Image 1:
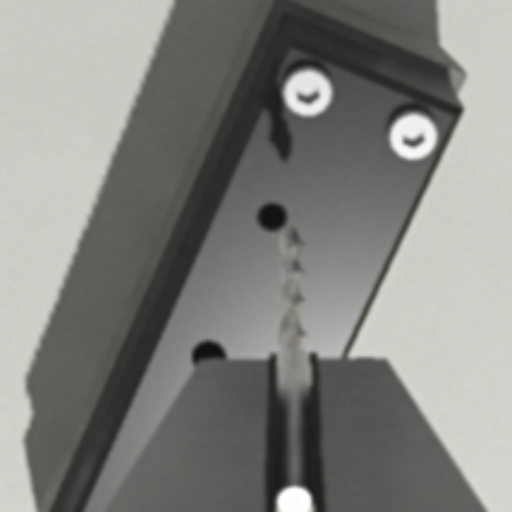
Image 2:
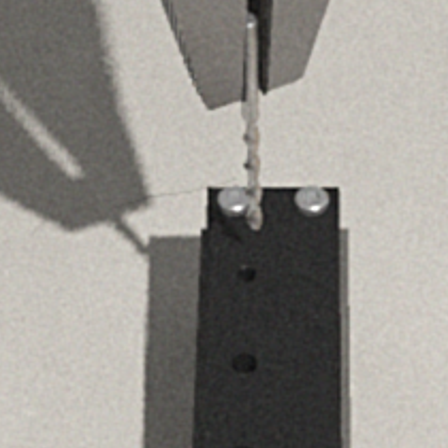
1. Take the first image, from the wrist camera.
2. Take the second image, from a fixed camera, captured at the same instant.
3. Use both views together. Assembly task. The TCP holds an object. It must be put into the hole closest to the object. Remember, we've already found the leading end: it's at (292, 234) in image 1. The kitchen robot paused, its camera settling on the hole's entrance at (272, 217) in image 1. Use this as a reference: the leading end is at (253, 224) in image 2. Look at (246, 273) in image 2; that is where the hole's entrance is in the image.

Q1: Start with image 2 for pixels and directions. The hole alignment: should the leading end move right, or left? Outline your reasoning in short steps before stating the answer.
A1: Leading end at (253, 224), hole at (246, 273)
Gap along the axis ≈ 11.4 mm
Pushed straight in, it lands at (254, 263)
Its miss has a component of 8.6 px right
Scale that way ≈ 5.25 px/mm
Offset = 8.6 / 5.25 = 1.6 mm
Final answer: left

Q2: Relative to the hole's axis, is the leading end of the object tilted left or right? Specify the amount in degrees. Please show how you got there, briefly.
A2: Leading end at (253, 224)
50 mm back along its center line: (248, 47)
If it were straight, that would be at (247, 33)
The difference has a component of 1.0 px right
At about 5.86 px/mm, that's 1.0 / 5.86 = 0.2 mm
Its back end leans asin(0.2 / 50) = 0° that way
Final answer: 0 degrees

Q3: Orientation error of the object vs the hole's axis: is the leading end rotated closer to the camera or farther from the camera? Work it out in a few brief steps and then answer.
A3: If it were straight, the object would be seen about 41° from end-on
It's seen about 37° from end-on
Its back end leans 41 - 37 = 4° closer to the camera, so its leading end points farther from the camera
Final answer: farther

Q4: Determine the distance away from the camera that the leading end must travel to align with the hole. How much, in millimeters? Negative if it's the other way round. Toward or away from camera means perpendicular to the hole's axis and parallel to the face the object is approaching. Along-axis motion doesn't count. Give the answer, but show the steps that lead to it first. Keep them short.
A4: Image 2: leading end at (253, 224), hole at (246, 273)
Image 1: leading end at (292, 234), hole at (272, 217)
Let g be the gap along the axis, d the offset away from image 2's camera, and s the offset to the right in image 2
s ≈ 1.6 mm
In image 2 it looks 9.2 mm out along the axis: 0.64 g + 0.77 d = 9.2
In image 1 it looks 2.3 mm out along the axis: 0.33 g - 0.87 d + 0.36 s = 2.3
Solving: g = 11.5 mm, d = 2.4 mm
Final answer: -2.4
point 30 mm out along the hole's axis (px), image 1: (274, 306)
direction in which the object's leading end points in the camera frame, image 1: [-0.02, -0.27, 0.96]
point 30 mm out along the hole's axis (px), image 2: (242, 167)
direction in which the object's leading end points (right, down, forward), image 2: [0.04, 0.59, 0.81]
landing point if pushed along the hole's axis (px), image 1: (290, 204)

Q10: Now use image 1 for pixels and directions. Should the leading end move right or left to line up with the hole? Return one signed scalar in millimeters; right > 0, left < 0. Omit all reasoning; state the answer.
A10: -2.5

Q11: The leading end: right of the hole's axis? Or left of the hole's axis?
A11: right
